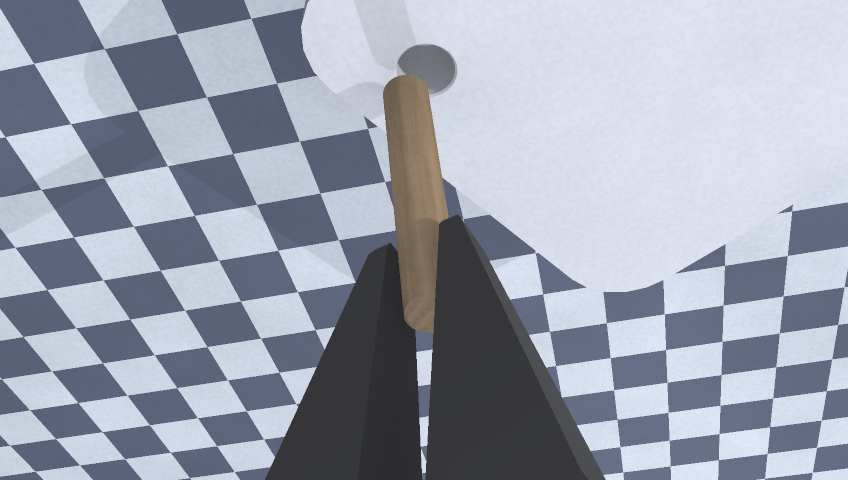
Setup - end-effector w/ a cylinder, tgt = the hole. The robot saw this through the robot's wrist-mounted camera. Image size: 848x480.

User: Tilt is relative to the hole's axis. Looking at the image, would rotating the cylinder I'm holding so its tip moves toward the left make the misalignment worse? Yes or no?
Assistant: Yes
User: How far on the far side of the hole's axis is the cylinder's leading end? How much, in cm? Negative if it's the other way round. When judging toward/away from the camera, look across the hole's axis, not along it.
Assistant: 0.2
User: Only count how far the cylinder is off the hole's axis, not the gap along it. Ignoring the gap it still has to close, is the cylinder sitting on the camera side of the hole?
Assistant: No
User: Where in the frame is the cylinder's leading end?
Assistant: (405, 94)
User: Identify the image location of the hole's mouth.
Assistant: (425, 71)
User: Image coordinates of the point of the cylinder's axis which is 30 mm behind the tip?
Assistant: (426, 257)
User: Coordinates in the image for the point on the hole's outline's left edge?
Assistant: (396, 71)
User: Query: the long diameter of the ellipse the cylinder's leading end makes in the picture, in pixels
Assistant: 45 px
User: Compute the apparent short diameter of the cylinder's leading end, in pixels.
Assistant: 38 px
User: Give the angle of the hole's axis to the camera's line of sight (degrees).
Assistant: 33°
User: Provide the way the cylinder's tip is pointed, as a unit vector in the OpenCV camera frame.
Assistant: [-0.09, -0.69, 0.72]
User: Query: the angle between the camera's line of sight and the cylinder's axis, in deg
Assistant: 35°
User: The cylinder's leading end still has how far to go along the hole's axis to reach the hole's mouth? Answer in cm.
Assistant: 0.3 cm
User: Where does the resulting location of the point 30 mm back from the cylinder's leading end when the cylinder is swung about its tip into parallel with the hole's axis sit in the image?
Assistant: (406, 256)
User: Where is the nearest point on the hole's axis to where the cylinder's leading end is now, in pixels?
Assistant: (426, 82)
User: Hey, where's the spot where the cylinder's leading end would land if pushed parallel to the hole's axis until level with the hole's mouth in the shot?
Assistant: (405, 82)
